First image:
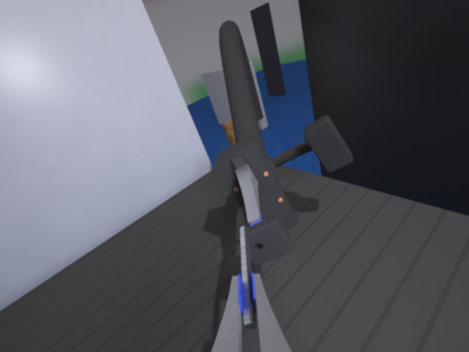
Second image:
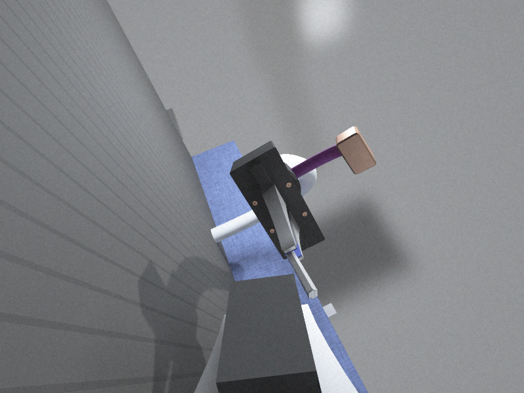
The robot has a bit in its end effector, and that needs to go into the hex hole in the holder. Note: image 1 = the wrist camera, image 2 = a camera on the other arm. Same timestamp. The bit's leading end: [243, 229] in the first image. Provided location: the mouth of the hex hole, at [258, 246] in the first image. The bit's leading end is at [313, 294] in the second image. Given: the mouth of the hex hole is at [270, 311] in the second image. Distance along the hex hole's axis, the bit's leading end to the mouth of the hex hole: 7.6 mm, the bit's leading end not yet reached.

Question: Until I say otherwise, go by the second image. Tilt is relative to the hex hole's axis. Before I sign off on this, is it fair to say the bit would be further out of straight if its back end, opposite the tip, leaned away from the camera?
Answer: Yes
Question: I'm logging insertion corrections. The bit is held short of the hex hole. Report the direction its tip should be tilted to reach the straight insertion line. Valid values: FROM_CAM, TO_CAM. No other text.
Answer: FROM_CAM
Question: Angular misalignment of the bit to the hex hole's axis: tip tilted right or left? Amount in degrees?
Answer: 8.6° right
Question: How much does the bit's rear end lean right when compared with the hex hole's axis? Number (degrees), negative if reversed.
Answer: -8.6
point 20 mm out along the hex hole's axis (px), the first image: [260, 267]
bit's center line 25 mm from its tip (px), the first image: [245, 259]
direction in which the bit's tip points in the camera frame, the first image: [-0.01, -0.47, 0.88]
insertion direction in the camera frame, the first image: [0.04, -0.33, 0.94]
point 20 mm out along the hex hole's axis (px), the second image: [268, 284]
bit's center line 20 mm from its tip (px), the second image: [300, 272]
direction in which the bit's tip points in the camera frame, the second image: [0.16, 0.27, -0.95]
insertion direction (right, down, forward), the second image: [0.02, 0.32, -0.95]
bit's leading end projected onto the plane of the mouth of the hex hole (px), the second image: [316, 305]
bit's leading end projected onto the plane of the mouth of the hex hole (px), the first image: [243, 222]
